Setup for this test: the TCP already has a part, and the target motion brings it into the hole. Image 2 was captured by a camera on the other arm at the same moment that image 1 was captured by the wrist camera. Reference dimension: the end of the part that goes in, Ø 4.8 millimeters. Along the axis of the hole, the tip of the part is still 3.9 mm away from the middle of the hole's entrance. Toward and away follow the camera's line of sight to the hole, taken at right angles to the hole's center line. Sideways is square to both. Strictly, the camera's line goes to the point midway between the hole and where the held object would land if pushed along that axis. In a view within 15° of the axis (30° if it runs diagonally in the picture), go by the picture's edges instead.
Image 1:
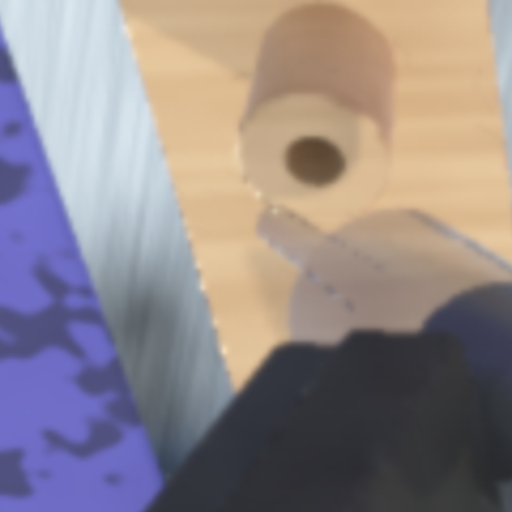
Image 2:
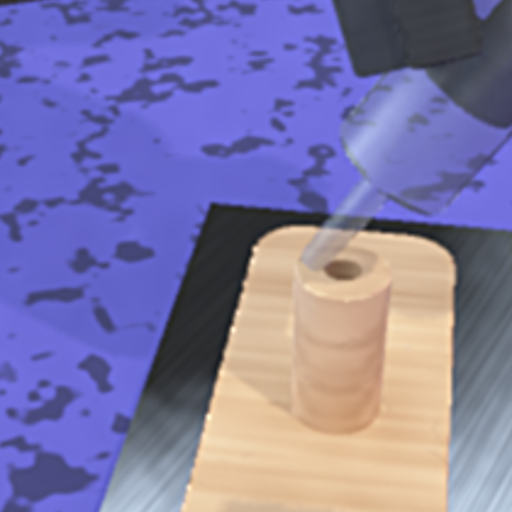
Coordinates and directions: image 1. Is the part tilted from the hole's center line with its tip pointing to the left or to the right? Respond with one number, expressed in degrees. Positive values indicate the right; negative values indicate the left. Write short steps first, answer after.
Tip at (275, 223)
30 mm back along its center line: (452, 346)
If it were straight, that would be at (241, 401)
The difference has a component of 199.1 px to the right
At about 13.09 px/mm, that's 199.1 / 13.09 = 15.2 mm
Its back end leans asin(15.2 / 30) = 30° that way, so its tip points to the left
Final answer: -30

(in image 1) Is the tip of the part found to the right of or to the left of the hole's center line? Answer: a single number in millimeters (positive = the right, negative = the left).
-2.5

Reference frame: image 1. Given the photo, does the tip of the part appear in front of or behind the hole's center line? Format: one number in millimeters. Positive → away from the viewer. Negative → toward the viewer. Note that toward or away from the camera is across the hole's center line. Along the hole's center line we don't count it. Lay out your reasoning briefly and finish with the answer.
Image 1: tip at (275, 223), hole at (314, 161)
Image 2: tip at (311, 262), hole at (343, 269)
Let g be the gap along the axis, d the offset away from image 1's camera, and s the offset to the right in image 1
s ≈ -2.5 mm
In image 1 it looks 6.8 mm out along the axis: 0.44 g + 0.9 d + 0.02 s = 6.8
In image 2 it looks 0.8 mm out along the axis: 0.83 g - 0.52 d - 0.21 s = 0.8
Solving: g = 3.9 mm, d = 5.7 mm
Final answer: 5.7
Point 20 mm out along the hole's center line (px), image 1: (299, 262)
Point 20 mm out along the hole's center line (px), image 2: (350, 147)
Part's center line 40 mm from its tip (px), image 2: (492, 53)
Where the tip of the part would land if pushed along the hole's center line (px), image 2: (310, 285)
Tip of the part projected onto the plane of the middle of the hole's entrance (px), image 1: (278, 205)

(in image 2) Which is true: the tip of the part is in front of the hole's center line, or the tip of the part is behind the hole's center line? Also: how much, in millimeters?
In front, 4.2 mm

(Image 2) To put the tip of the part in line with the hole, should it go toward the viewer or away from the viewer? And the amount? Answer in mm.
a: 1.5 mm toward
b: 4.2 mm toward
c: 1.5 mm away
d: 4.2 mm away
d

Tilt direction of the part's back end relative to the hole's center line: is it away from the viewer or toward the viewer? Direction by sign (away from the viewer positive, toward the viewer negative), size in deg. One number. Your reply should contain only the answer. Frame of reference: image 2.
-2

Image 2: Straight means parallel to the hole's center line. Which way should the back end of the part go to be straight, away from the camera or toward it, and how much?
Away from the camera, 2 degrees.
